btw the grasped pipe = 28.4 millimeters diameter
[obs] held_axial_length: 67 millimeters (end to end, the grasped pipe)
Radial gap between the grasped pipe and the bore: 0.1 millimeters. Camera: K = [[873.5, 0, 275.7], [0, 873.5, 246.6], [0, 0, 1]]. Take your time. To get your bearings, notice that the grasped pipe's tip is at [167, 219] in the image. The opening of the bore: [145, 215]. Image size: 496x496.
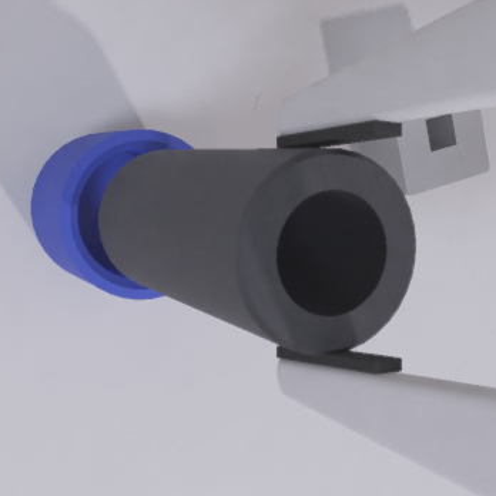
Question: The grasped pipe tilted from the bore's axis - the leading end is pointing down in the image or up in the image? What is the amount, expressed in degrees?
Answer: 0°

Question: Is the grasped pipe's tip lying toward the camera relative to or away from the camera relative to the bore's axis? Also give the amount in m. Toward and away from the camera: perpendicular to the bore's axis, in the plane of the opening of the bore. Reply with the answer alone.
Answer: 0.0000 m
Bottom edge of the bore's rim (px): [132, 279]
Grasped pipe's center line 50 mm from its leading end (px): [277, 242]
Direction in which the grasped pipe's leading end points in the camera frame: [-0.45, -0.10, 0.89]

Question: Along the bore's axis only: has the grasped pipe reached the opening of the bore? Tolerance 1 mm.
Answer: No
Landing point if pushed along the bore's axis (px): [144, 215]
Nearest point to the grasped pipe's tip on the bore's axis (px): [167, 219]
